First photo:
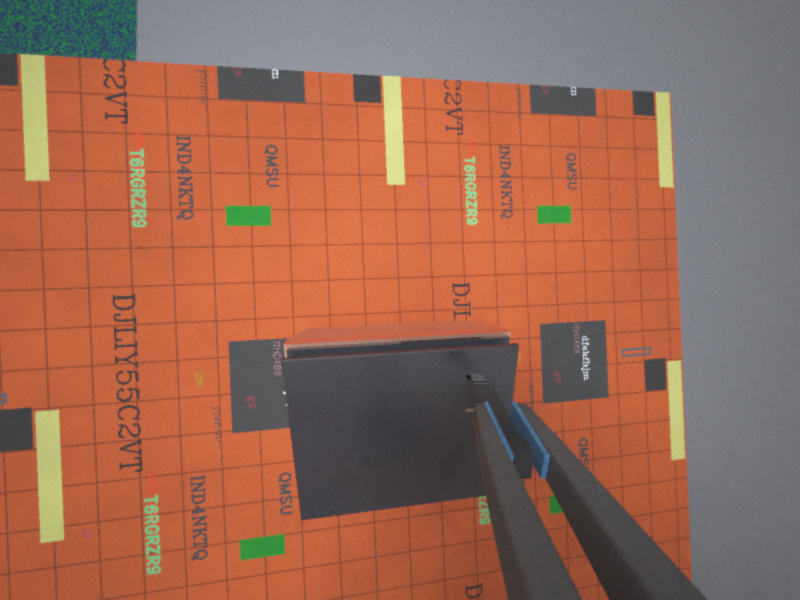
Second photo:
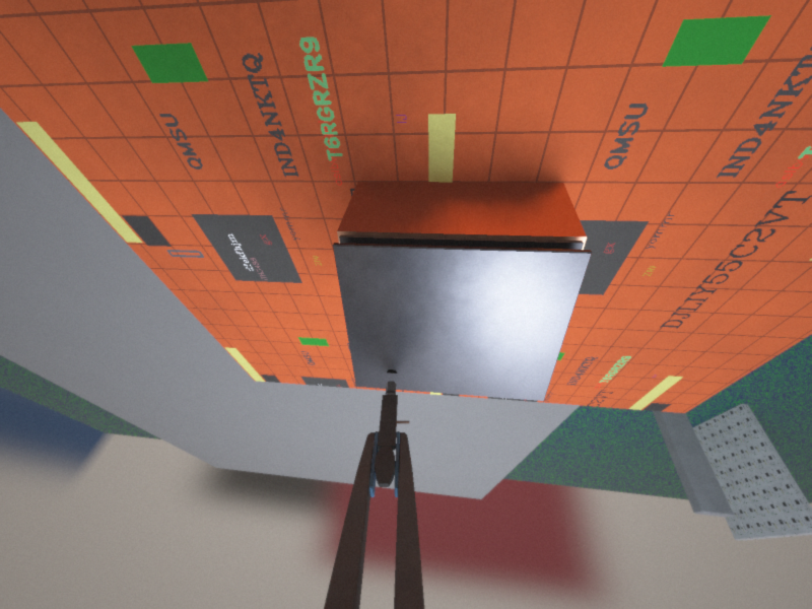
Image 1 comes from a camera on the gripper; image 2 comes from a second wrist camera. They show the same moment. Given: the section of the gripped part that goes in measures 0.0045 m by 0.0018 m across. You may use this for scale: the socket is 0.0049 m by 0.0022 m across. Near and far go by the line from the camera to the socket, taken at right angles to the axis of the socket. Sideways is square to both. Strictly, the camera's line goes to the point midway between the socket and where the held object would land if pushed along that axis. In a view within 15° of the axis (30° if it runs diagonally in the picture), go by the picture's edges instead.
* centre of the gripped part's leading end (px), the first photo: (475, 375)
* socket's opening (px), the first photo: (471, 377)
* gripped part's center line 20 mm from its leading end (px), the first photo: (492, 409)
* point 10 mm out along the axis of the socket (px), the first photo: (481, 392)
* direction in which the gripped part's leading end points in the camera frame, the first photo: [-0.03, -0.28, 0.96]
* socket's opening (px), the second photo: (392, 371)
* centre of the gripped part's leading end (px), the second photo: (391, 382)
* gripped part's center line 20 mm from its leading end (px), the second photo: (388, 421)
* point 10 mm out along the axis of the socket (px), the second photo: (388, 388)
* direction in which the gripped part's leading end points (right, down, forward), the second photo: [0.00, -0.55, 0.84]
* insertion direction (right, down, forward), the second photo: [0.11, -0.54, 0.83]
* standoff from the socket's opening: 3.9 mm
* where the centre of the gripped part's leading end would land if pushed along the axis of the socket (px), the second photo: (392, 376)
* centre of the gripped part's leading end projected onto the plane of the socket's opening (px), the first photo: (472, 370)

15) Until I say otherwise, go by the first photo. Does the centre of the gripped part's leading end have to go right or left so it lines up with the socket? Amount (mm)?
1.6 mm left

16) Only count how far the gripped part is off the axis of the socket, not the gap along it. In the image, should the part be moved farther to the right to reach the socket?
No

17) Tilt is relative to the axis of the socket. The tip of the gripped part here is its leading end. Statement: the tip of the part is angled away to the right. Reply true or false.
true

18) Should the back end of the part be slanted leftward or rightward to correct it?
It should be slanted rightward.

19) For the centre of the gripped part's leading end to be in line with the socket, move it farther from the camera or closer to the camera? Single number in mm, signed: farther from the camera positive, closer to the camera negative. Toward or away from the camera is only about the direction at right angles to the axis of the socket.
2.5

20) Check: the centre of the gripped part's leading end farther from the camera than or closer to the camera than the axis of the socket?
closer

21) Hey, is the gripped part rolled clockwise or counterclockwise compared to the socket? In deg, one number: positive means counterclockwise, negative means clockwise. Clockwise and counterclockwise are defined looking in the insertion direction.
-1
